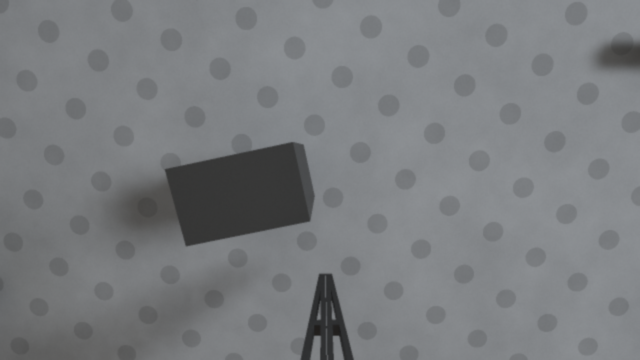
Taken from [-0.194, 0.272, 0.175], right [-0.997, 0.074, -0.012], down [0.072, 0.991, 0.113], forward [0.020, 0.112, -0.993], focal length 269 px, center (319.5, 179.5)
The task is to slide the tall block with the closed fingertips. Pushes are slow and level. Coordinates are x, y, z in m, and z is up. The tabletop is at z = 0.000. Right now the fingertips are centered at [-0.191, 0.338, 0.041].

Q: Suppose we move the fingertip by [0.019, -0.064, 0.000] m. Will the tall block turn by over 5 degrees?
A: Yes.

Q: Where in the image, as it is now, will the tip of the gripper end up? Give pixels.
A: [277, 156]

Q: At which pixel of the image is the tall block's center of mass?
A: [256, 185]

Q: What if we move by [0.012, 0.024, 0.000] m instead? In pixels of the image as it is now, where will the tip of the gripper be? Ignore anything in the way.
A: [306, 321]

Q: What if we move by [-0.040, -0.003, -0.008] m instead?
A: [397, 259]
